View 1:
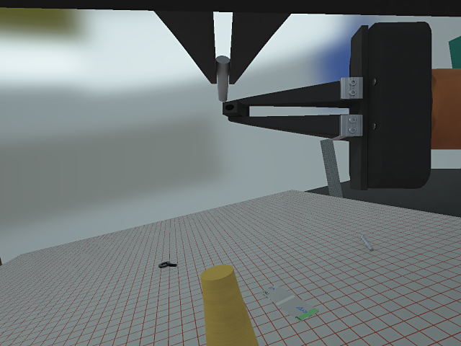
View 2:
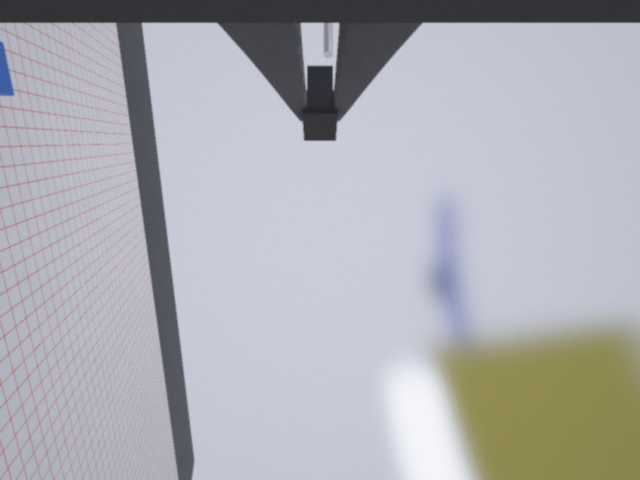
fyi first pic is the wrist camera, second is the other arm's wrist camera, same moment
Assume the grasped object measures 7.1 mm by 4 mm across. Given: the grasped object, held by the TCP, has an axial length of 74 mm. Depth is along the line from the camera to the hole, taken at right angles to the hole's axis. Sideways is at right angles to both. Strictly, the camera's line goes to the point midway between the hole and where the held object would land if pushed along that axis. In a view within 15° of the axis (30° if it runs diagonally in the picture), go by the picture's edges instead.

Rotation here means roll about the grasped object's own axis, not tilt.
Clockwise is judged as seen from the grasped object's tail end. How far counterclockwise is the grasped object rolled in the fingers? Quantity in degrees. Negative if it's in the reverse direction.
-6
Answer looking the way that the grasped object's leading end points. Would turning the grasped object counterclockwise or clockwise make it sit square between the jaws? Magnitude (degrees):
counterclockwise, 6 degrees
